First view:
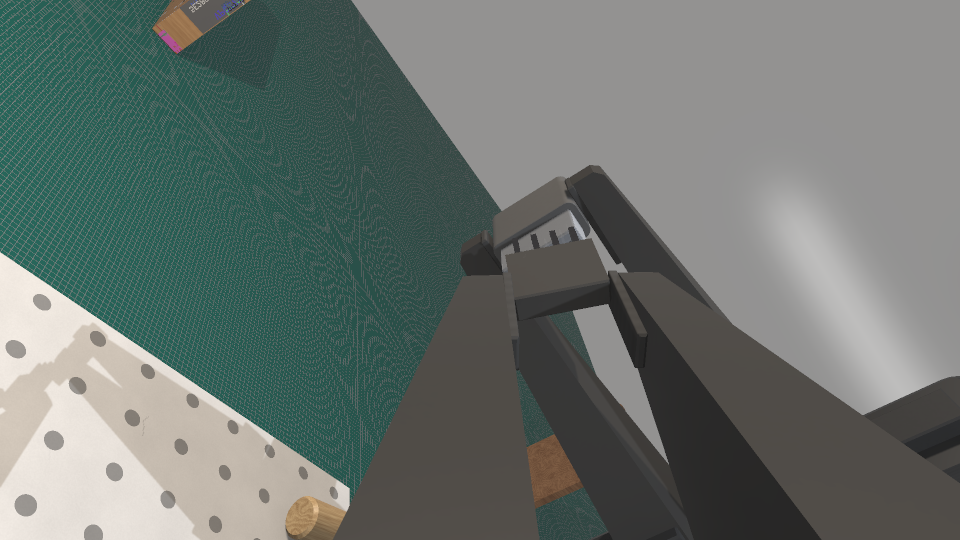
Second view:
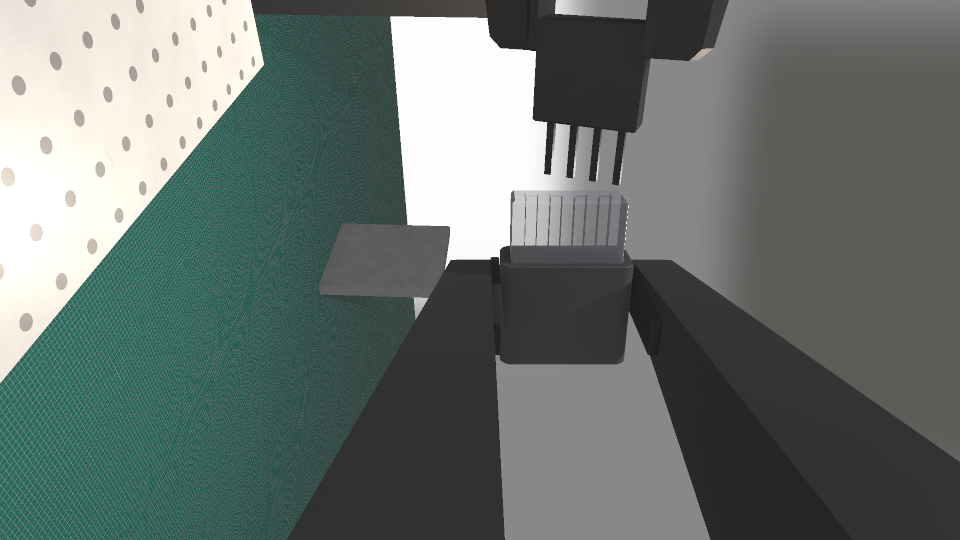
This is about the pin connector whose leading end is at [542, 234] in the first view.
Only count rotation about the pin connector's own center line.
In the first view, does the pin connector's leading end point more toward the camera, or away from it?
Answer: Away

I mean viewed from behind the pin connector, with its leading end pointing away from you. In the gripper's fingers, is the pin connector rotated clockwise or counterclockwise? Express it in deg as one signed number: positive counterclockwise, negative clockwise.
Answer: 10

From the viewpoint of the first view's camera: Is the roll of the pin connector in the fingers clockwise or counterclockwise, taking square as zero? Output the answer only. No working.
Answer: Counterclockwise

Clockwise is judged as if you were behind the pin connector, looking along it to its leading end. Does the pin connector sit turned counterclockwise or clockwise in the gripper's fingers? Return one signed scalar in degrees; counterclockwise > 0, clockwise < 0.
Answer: 10

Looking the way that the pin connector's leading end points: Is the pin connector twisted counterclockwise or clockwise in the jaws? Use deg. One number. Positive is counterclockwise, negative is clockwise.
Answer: 10
